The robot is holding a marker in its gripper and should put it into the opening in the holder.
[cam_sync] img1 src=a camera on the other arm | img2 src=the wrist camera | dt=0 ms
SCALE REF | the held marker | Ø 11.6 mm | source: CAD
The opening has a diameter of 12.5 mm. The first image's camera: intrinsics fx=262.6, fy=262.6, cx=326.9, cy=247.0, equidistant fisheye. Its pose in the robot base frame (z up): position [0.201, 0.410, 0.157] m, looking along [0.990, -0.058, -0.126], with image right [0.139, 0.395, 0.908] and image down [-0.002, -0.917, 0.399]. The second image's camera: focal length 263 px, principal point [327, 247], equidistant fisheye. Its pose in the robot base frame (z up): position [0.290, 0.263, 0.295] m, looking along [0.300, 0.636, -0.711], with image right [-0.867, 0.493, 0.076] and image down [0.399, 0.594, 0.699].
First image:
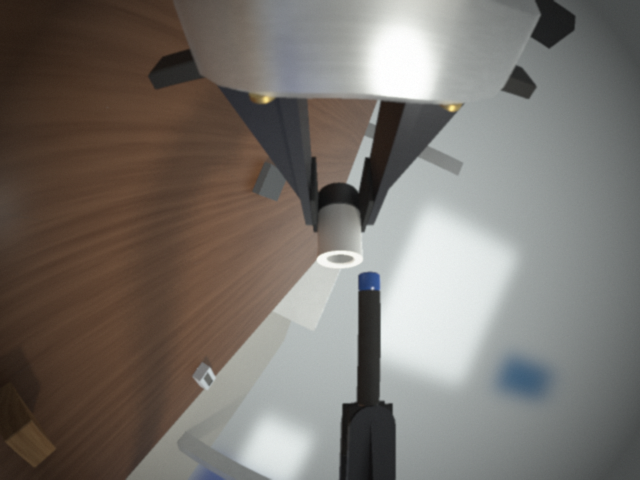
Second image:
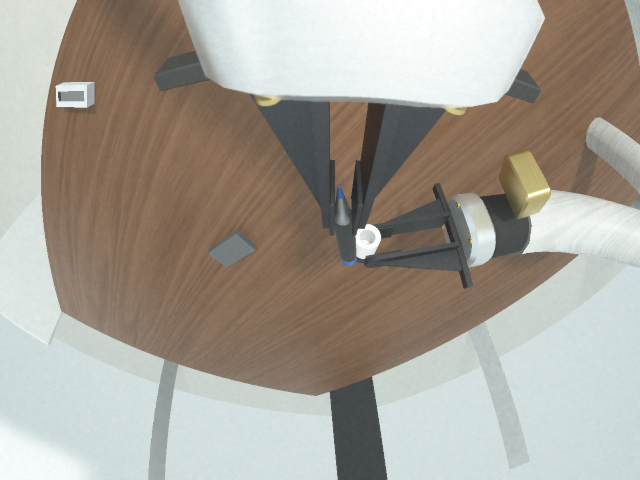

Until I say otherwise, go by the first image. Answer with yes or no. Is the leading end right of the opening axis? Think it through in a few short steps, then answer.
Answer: Leading end at [368, 273], opening at [339, 260]
Gap along the axis ≈ 0.7 mm
Pushed straight in, it lands at [368, 272]
Its miss has a component of 28.4 px right
Scale that way ≈ 2.06 px/mm
Offset = 28.4 / 2.06 = 13.8 mm
Answer: Yes
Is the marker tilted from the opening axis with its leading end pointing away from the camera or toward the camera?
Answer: Toward
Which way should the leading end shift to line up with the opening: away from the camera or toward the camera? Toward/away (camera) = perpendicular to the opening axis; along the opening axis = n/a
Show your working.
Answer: The first image: leading end at [368, 273], opening at [339, 260]
The second image: leading end at [348, 258], opening at [367, 236]
Let g be the gap along the axis, d the offset away from the first image's camera, and s the offset to the right in the first image
s ≈ 13.8 mm
In the first image it looks 7.4 mm out along the axis: 0.93 g + 0.37 d - 0.02 s = 7.4
In the second image it looks -7.8 mm across the axis (right is positive): -0.82 d + 0.57 s = -7.8
Solving: g = 0.7 mm, d = 19.1 mm
Answer: Toward
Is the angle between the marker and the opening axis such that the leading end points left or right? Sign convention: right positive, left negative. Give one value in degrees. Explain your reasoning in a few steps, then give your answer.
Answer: Leading end at [368, 273]
50 mm back along its center line: [368, 371]
If it were straight, that would be at [372, 372]
The difference has a component of 3.5 px left
At about 2.06 px/mm, that's 3.5 / 2.06 = 1.7 mm
Its tail end leans asin(1.7 / 50) = 2° that way, so its leading end points right
Answer: 2
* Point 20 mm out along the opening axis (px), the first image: [340, 303]
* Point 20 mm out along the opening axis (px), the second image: [371, 225]
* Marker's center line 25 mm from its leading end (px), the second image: [347, 246]
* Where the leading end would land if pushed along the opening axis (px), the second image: [348, 259]
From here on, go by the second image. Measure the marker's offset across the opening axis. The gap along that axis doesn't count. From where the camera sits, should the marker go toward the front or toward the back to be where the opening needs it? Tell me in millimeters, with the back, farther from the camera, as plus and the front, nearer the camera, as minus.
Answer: +21.9 mm
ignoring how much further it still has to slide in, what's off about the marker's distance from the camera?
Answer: it's too close
